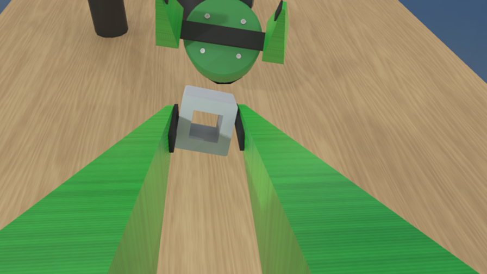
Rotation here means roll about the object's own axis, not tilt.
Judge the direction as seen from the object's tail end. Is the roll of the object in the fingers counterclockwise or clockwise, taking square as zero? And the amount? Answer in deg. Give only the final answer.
clockwise, 12°

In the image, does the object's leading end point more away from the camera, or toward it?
away
